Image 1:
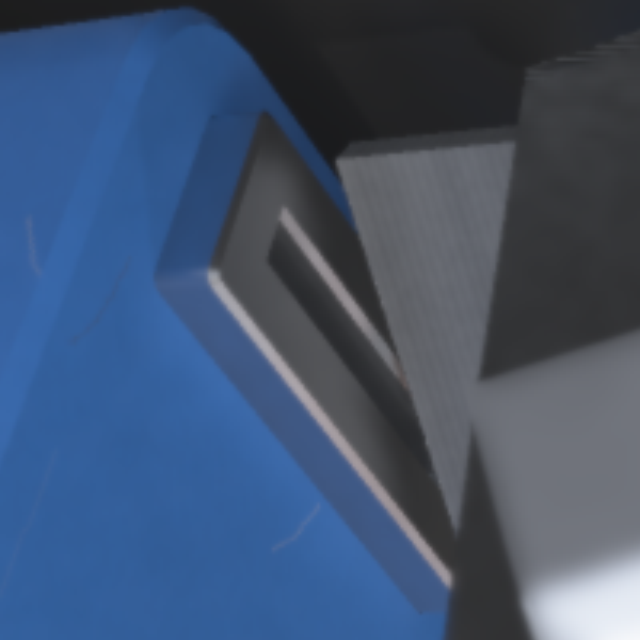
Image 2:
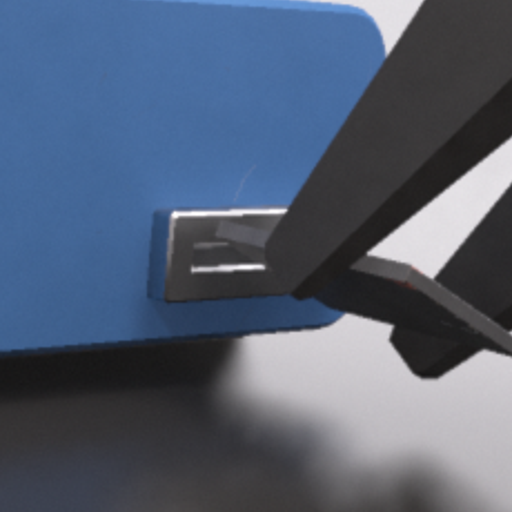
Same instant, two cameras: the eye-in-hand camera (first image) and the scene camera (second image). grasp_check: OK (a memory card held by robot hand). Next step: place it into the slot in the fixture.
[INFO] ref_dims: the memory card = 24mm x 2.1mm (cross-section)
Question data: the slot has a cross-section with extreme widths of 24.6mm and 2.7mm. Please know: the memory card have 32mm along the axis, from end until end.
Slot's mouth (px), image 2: (267, 254)
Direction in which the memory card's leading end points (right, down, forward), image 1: [-0.84, 0.15, 0.52]
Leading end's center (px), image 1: (403, 346)
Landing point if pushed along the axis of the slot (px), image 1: (380, 347)
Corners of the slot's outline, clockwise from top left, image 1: (285, 217), (474, 472), (464, 513), (272, 259)

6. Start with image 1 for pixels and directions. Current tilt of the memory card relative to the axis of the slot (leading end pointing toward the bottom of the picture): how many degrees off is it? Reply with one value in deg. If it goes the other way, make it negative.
0
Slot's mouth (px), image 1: (379, 372)
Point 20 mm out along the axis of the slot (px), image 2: (381, 282)

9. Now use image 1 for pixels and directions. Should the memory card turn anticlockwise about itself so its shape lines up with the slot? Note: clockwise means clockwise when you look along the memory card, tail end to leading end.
Yes

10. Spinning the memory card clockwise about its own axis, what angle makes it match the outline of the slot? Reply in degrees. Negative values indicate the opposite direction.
-26
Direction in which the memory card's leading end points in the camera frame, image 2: [-0.66, -0.21, 0.73]

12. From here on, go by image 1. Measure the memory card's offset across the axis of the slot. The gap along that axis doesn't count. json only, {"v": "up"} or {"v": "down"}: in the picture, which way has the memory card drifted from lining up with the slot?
{"v": "up"}
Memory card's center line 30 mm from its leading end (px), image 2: (453, 310)
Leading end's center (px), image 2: (276, 265)
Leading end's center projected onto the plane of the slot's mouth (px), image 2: (269, 263)

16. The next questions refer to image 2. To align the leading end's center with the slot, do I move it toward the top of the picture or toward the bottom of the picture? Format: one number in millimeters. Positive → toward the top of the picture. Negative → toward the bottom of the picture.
1

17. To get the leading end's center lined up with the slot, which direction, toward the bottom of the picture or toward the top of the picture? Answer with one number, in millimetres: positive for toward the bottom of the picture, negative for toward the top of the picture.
-1
